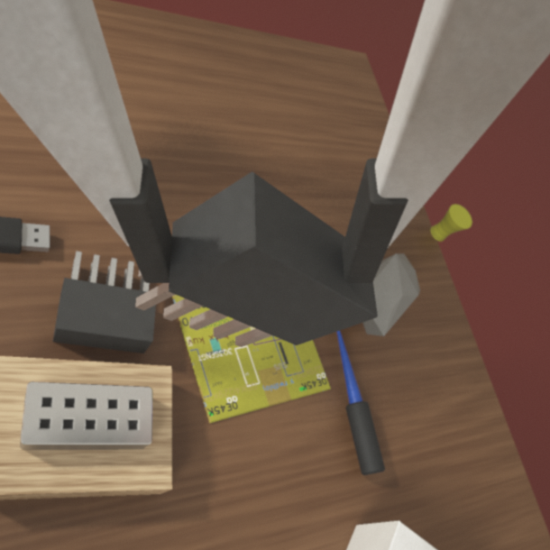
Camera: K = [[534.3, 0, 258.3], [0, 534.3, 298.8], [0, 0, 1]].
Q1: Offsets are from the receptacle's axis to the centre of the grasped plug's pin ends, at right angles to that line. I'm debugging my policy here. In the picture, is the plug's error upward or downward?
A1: Upward
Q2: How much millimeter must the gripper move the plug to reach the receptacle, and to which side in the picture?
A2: 12 mm to the left
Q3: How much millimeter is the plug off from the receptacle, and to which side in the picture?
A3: 12 mm to the right
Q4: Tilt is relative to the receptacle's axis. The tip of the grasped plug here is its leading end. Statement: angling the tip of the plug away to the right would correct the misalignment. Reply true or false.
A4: true
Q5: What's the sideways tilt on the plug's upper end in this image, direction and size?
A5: Right, 24°
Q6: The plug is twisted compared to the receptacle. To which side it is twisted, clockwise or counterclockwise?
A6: Clockwise
